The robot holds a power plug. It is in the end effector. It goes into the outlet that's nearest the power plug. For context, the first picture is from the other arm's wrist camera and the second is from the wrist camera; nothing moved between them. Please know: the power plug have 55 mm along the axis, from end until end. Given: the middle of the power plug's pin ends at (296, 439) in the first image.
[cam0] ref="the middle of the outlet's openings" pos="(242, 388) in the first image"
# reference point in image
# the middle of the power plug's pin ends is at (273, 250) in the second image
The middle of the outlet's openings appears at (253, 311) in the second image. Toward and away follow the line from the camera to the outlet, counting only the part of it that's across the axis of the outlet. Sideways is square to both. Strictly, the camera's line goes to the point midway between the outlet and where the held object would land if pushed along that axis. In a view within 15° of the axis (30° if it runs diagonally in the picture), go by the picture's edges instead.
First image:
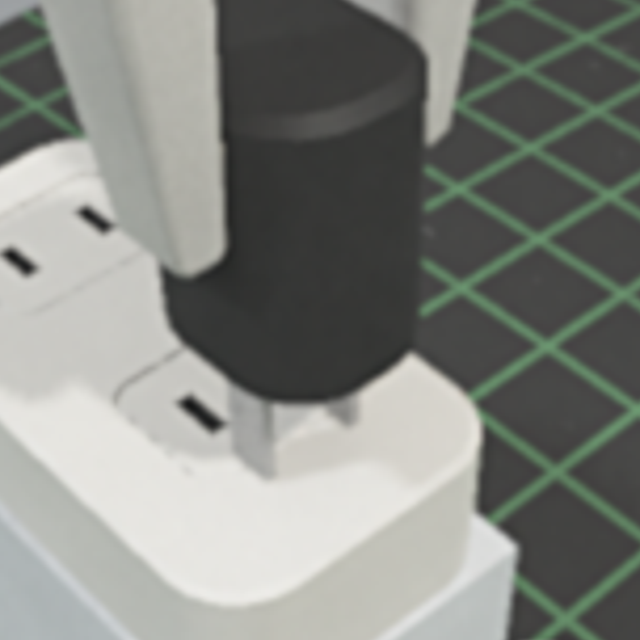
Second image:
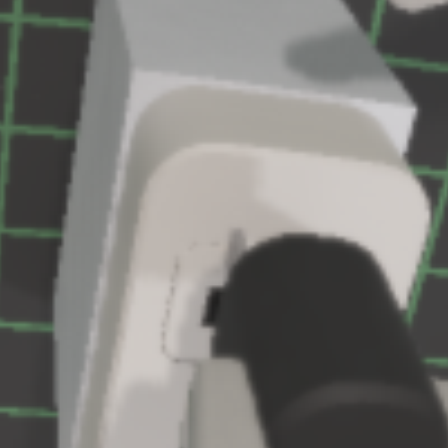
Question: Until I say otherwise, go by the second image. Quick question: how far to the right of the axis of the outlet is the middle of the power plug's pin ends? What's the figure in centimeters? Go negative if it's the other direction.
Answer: +0.58

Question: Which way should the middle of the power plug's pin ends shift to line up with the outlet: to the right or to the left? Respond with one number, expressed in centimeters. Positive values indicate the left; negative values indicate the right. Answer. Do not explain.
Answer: +0.58

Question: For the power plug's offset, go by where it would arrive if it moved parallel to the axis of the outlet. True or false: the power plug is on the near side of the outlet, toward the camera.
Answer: True
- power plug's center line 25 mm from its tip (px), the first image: (289, 278)
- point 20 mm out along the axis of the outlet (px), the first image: (232, 262)
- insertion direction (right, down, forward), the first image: [0.01, 0.56, 0.83]
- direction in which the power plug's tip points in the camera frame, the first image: [0.01, 0.56, 0.83]
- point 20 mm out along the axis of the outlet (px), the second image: (274, 388)
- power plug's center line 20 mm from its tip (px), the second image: (298, 323)
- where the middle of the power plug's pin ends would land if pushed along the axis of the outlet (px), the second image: (273, 249)
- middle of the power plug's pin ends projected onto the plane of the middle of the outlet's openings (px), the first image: (296, 440)
